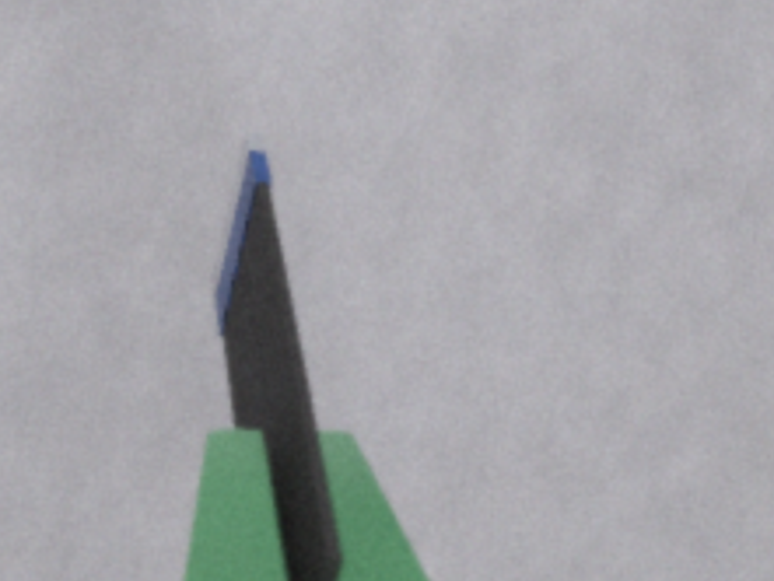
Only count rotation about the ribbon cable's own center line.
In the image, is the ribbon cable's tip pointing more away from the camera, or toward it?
away

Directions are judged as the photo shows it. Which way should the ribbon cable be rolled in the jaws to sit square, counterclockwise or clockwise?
counterclockwise

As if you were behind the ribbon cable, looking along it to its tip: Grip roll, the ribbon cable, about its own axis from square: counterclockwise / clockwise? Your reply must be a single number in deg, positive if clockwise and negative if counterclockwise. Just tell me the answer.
12
